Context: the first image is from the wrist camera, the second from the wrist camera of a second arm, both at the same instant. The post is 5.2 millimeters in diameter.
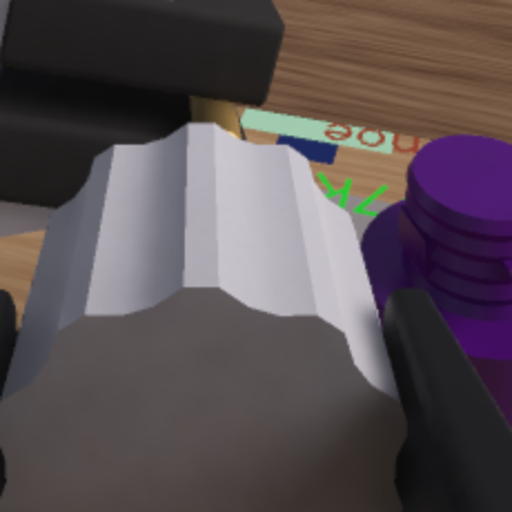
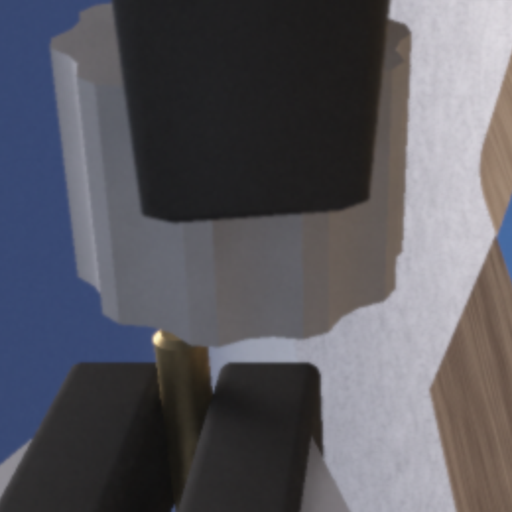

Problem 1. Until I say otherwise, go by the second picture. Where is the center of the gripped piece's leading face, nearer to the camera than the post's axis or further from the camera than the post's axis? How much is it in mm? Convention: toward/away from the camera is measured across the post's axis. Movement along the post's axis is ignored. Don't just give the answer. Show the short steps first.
The second picture: leading end at (243, 257), post at (179, 330)
The first picture: leading end at (200, 266), post at (219, 156)
Let g be the gap along the axis, d the offset away from the second picture's camera, and s the offset to the right in the second picture
s ≈ 6.6 mm
In the second picture it looks 6.1 mm out along the axis: 0.86 g + 0.5 d - 0.02 s = 6.1
In the first picture it looks -3.2 mm across the axis (right is positive): 0.99 d - 0.16 s = -3.2
Solving: g = 8.5 mm, d = -2.2 mm
Answer: nearer, 2.2 mm

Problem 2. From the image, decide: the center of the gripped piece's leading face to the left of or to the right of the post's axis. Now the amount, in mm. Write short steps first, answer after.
Leading end at (243, 257), post at (179, 330)
Gap along the axis ≈ 8.4 mm
Pushed straight on, it lands at (249, 334)
Its miss has a component of 69.1 px to the right
Scale that way ≈ 10.39 px/mm
Offset = 69.1 / 10.39 = 6.7 mm
Answer: right, 6.7 mm

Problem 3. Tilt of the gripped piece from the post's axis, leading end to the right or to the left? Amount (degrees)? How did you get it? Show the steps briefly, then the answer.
Leading end at (243, 257)
10 mm back along its center line: (239, 159)
If it were straight, that would be at (235, 157)
The difference has a component of 3.9 px to the right
At about 11.27 px/mm, that's 3.9 / 11.27 = 0.3 mm
Its back end leans asin(0.3 / 10) = 2° that way, so its leading end points to the left
Answer: left, 2°

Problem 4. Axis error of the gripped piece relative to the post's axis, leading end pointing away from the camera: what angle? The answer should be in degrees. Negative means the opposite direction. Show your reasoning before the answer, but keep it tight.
If it were straight, the gripped piece would be seen about 63° from end-on
It's seen about 60° from end-on
Its back end leans 63 - 60 = 3° nearer to the camera, so its leading end points further from the camera
Answer: +3
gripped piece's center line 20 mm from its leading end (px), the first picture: (200, 452)
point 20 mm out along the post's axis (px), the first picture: (237, 285)
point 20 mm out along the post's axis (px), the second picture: (157, 138)
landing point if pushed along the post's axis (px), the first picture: (196, 214)

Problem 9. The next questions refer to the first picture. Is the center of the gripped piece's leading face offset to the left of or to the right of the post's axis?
left

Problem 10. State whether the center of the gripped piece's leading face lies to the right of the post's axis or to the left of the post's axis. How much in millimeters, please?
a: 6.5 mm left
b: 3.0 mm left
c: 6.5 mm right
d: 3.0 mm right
b
